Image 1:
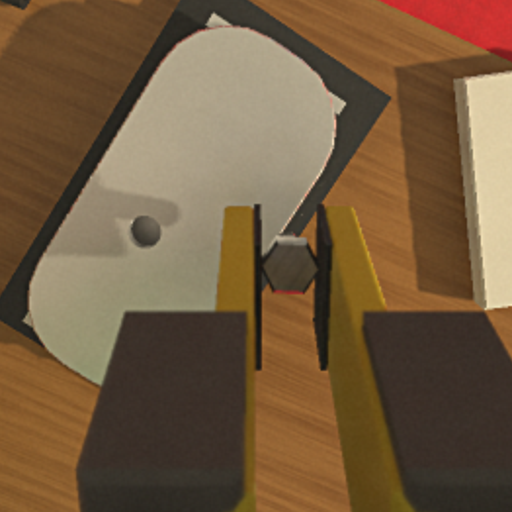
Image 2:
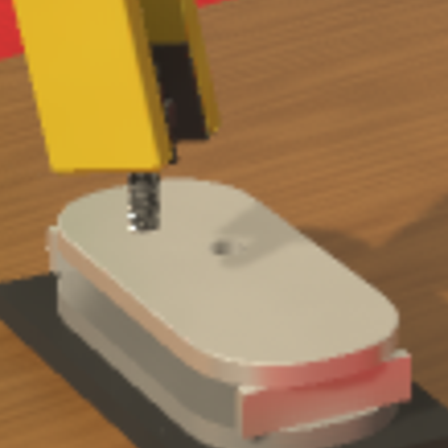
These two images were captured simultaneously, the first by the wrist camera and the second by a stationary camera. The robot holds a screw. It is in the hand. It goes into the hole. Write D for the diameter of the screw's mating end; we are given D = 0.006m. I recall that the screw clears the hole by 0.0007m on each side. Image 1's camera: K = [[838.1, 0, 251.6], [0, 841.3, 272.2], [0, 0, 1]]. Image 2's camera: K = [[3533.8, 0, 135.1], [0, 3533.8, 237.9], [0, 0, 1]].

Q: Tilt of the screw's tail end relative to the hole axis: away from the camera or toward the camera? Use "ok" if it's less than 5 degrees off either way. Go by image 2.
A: ok
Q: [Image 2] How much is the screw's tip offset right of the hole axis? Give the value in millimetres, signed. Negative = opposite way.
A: -16
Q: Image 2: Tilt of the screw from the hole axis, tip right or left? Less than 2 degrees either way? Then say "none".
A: none
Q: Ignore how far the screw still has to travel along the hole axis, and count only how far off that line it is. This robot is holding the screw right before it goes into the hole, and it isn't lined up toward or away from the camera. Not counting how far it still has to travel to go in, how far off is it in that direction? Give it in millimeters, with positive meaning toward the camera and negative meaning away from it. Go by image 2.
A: +27 mm
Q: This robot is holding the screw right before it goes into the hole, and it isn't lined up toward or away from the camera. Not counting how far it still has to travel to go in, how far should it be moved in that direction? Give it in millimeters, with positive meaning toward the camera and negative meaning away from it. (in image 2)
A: -27 mm
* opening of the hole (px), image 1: (144, 232)
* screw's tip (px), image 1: (286, 246)
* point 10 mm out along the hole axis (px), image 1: (138, 238)
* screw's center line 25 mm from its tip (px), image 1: (290, 267)
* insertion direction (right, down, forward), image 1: [0.00, -0.18, 0.98]
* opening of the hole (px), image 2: (226, 247)
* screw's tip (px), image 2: (143, 227)
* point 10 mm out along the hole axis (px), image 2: (227, 200)
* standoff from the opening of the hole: 16 mm
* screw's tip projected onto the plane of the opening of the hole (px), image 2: (143, 307)
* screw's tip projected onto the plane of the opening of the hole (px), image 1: (283, 235)
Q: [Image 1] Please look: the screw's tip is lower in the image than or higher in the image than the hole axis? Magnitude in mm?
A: lower, 1 mm
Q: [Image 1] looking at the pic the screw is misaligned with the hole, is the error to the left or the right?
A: to the right
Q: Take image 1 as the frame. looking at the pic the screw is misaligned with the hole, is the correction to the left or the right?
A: to the left
